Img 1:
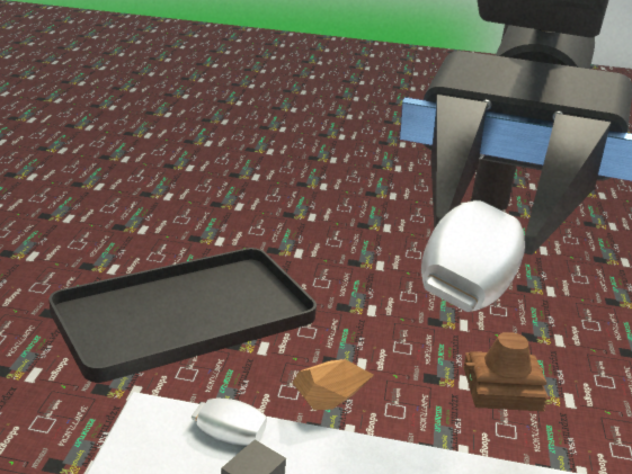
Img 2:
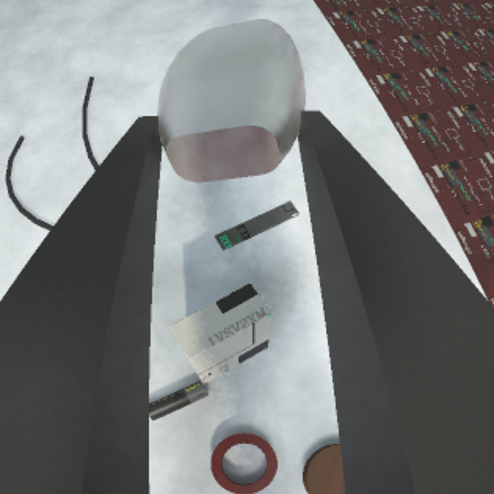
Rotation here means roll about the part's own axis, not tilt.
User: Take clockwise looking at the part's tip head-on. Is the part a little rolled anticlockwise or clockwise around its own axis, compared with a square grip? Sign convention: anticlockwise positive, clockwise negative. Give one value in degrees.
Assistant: -14
